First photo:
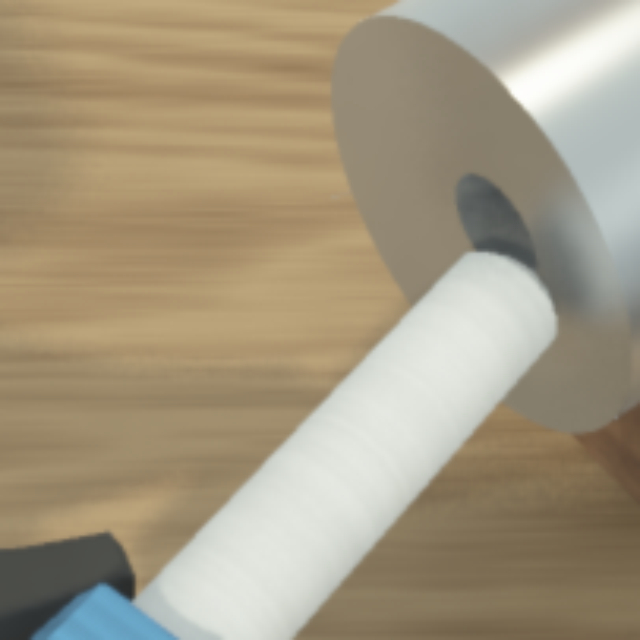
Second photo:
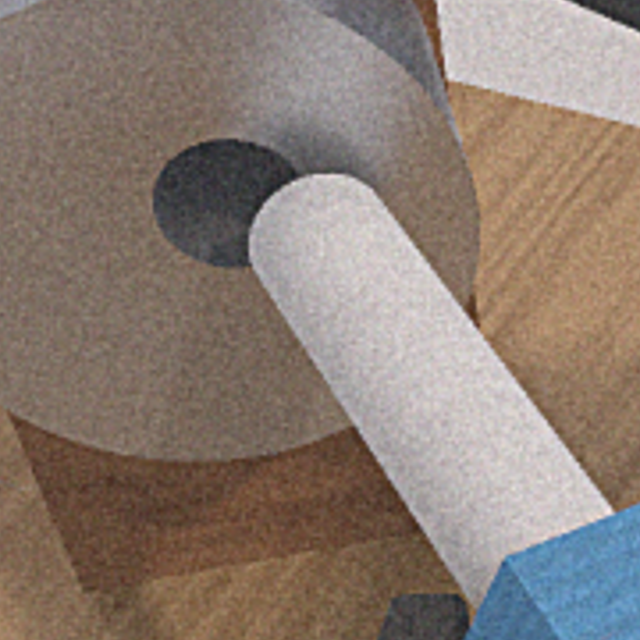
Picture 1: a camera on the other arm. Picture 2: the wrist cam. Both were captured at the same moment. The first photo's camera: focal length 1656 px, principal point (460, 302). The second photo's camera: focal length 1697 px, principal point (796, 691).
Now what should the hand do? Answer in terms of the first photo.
Swing the grasped cylinder's back end 13 degrees toward the top of the picture and 7 degrees away from the viewer, pivoting on its leading end. Shift the grasped cylinder 0.7 cm toward the top of the picture and 0.2 cm away from the viewer. Then guide it straight in.
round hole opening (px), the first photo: (495, 230)
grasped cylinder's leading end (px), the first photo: (515, 289)
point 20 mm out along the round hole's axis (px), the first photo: (359, 313)
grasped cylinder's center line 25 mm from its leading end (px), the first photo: (383, 434)
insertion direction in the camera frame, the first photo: [0.77, -0.48, 0.41]
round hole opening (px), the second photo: (232, 205)
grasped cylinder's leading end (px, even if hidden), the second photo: (311, 227)
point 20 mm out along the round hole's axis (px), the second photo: (253, 332)
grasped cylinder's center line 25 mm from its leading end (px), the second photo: (414, 373)
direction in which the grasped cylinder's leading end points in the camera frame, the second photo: [-0.52, -0.68, 0.52]
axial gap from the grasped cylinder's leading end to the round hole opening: 0.3 cm
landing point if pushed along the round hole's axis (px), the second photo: (308, 211)
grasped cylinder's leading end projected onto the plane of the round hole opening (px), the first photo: (533, 278)
